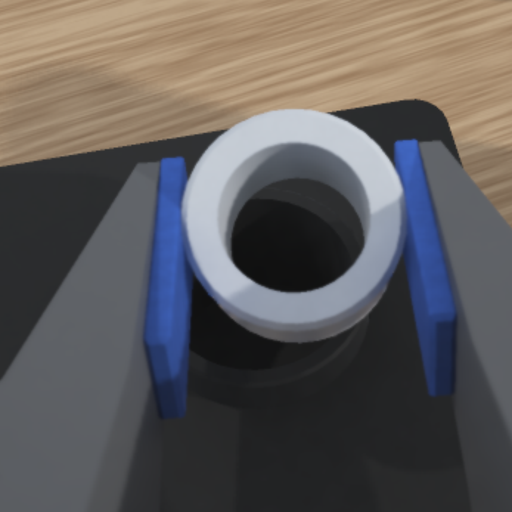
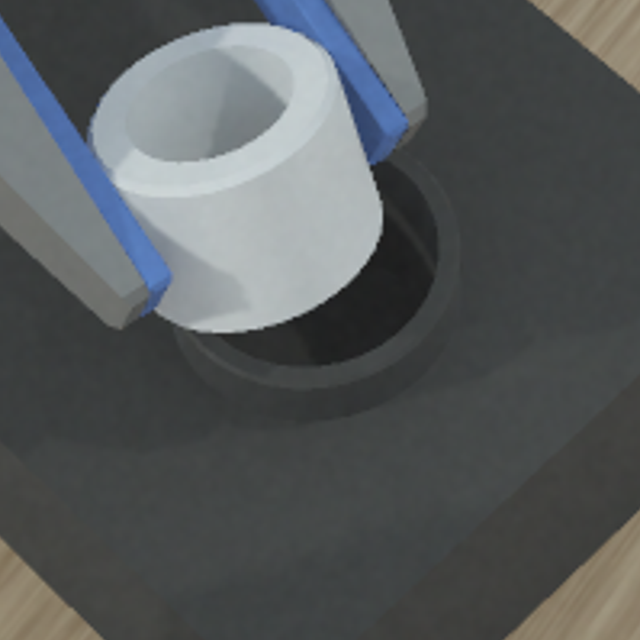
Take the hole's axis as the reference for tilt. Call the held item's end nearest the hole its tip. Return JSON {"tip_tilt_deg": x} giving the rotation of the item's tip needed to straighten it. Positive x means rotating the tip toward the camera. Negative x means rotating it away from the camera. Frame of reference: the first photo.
{"tip_tilt_deg": 21.9}
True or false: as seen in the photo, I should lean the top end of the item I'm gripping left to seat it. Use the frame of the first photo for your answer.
False
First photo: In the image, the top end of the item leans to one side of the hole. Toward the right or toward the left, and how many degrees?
Toward the left, 1.7°
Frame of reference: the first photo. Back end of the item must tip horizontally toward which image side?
Right
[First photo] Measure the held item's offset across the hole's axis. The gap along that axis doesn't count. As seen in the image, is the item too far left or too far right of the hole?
Too far right
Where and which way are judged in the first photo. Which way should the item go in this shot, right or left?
It should go left.
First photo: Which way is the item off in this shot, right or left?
It's off to the right.
